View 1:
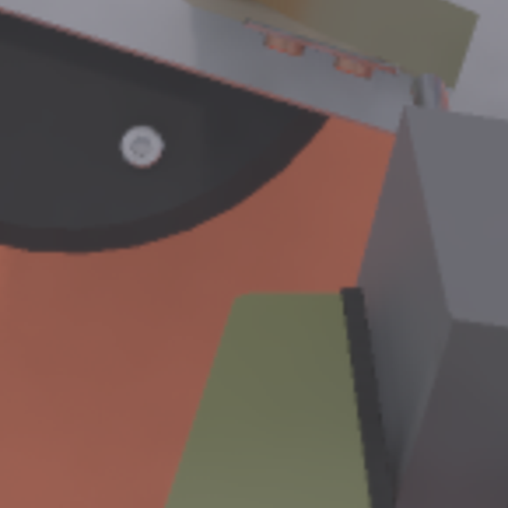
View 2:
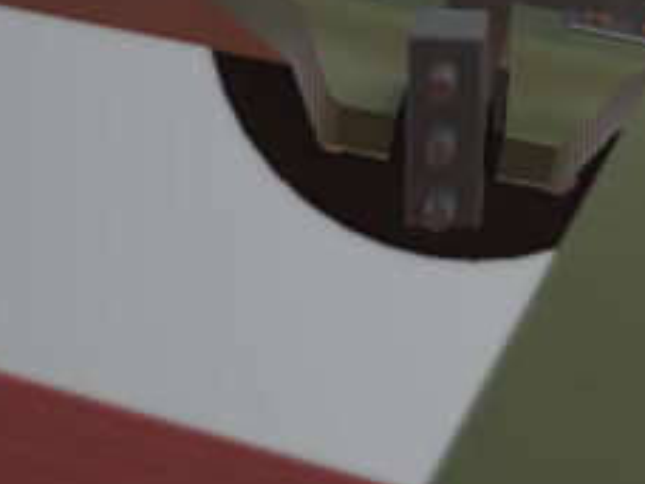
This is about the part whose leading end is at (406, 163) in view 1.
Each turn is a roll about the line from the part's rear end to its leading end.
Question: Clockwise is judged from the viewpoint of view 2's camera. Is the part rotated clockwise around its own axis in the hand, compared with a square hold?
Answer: No

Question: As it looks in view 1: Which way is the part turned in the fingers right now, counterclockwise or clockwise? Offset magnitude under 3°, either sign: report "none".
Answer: Clockwise

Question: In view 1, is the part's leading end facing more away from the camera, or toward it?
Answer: Away

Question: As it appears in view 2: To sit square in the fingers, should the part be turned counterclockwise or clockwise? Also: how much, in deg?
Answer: Clockwise, 9.7°
